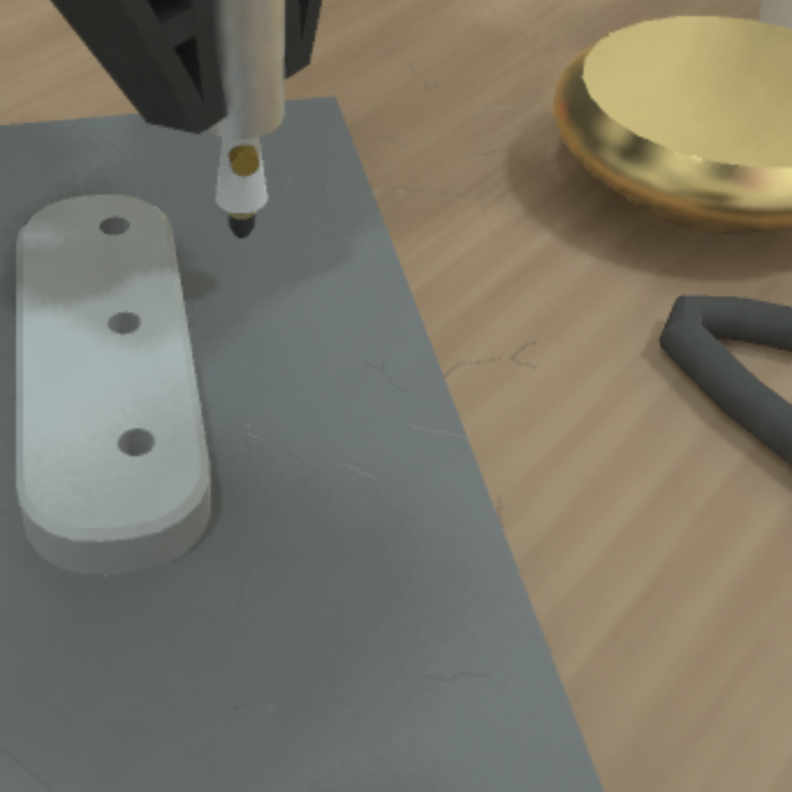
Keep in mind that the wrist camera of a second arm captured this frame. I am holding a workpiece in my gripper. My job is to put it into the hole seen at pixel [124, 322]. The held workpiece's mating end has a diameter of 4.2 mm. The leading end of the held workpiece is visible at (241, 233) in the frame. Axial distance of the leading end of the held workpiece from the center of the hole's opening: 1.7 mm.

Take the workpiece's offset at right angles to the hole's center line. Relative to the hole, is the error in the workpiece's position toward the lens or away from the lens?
Away from the lens
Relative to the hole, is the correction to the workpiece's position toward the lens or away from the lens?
Toward the lens
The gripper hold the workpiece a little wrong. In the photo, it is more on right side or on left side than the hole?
Right side
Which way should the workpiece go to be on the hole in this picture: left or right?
left
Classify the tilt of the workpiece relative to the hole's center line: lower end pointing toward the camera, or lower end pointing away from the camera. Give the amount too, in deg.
0 degrees
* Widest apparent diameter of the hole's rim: 34 px
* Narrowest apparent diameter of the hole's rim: 22 px
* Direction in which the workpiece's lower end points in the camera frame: [0.03, 0.74, 0.68]
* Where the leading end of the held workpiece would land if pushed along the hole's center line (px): (241, 242)
